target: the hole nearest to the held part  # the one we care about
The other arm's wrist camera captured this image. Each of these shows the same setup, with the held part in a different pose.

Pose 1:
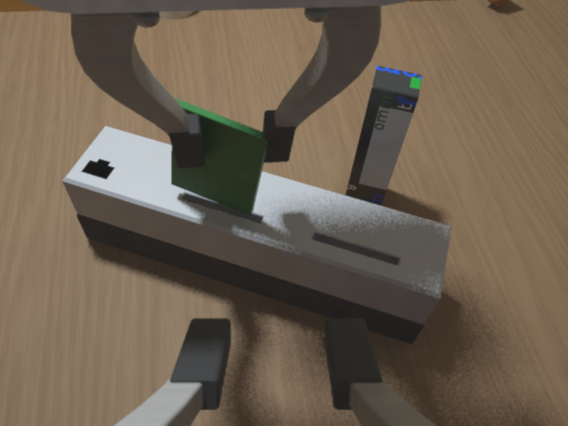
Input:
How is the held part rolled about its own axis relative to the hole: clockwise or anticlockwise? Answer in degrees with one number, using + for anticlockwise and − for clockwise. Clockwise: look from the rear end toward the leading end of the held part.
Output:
-1
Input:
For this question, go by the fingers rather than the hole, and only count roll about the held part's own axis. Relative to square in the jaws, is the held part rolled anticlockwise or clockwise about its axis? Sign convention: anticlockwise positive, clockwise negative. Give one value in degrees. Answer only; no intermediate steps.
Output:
-27
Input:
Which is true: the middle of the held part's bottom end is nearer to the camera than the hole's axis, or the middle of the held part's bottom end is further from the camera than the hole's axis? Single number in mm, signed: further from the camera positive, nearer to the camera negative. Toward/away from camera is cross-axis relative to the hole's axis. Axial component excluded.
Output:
1.8
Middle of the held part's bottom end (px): (212, 197)
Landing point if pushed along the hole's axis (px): (212, 204)
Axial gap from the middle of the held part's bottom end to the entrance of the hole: 4.8 mm

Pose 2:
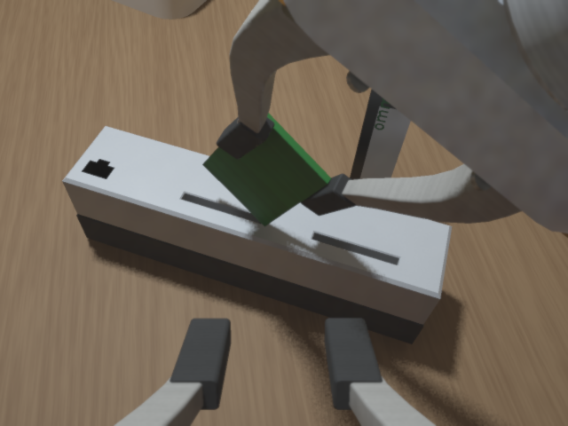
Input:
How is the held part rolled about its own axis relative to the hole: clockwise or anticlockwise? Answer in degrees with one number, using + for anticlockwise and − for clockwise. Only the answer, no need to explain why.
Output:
-14
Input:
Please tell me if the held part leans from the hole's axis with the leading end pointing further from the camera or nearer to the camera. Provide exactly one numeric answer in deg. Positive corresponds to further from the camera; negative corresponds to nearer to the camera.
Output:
14
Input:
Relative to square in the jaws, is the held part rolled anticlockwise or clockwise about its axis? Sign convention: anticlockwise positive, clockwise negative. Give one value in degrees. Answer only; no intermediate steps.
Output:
-14
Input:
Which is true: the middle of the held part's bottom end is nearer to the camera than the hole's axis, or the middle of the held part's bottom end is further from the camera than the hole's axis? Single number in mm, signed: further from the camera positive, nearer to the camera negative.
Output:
-0.8
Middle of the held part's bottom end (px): (235, 193)
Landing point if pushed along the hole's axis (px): (236, 208)
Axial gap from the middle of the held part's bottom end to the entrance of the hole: 9.7 mm

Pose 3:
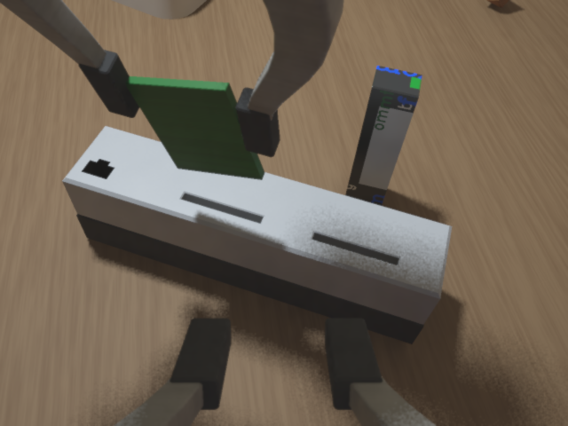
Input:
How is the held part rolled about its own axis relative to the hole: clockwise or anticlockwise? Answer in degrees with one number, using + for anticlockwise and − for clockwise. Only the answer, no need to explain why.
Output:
0
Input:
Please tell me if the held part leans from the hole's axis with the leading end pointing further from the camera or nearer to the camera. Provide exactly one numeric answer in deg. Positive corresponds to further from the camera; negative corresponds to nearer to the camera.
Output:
0
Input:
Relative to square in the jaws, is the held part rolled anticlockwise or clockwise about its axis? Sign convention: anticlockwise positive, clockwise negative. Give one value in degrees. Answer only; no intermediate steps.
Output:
1
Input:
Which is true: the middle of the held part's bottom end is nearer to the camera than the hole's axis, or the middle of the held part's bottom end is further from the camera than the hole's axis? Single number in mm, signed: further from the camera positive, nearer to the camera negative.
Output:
-3.1
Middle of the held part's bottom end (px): (220, 171)
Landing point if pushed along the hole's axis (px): (223, 213)
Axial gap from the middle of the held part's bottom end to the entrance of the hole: 26.6 mm
